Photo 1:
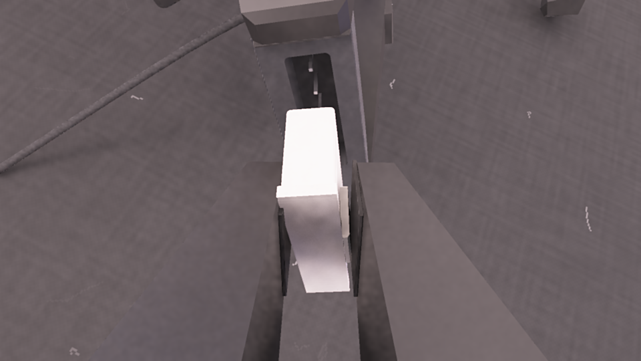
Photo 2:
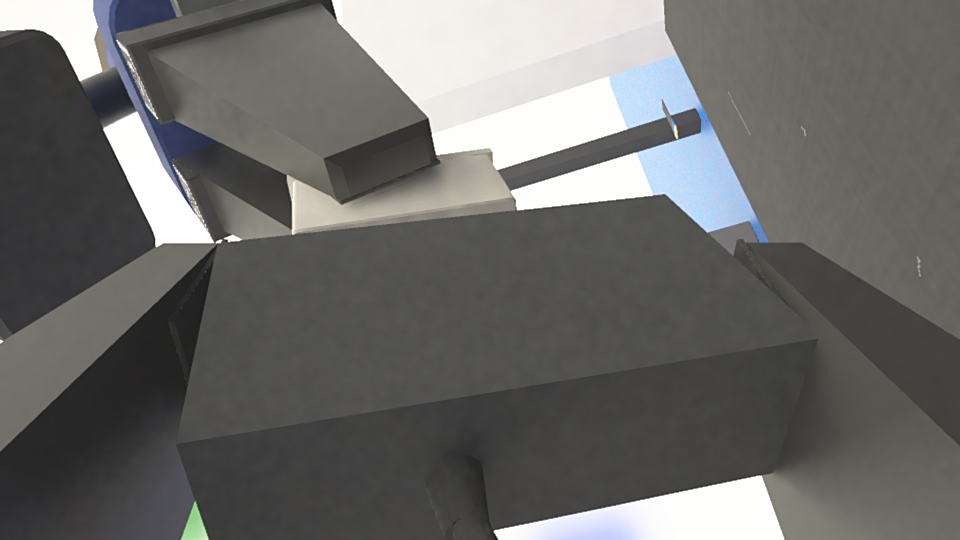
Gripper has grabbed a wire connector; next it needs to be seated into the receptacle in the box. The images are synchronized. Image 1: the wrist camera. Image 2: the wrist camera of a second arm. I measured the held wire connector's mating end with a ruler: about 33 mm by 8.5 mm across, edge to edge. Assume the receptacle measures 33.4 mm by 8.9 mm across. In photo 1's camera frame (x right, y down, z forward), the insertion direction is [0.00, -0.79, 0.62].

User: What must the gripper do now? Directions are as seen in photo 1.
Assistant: Twist the wire connector 3 deg counterclockwise, as seen from its rear end. Shift the wire connector 0.0023 m toward the camera. Then guide it straight in.
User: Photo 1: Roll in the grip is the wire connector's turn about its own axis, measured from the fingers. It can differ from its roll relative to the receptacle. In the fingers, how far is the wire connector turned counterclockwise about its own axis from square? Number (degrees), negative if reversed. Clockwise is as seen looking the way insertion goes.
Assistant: 6
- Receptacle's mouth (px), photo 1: (319, 118)
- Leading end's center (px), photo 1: (319, 166)
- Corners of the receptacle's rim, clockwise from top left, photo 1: (283, 58), (329, 52), (348, 165), (312, 168)
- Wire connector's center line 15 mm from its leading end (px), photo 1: (319, 229)
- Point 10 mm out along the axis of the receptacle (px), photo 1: (319, 152)
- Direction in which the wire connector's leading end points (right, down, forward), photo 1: [0.00, -0.79, 0.62]
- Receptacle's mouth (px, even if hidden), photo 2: (405, 285)
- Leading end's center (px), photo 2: (410, 239)
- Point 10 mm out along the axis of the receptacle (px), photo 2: (396, 248)
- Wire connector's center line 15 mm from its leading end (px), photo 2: (397, 196)
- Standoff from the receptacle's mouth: 0.0118 m
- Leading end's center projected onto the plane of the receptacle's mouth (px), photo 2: (422, 281)
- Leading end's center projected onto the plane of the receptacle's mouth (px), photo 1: (320, 126)
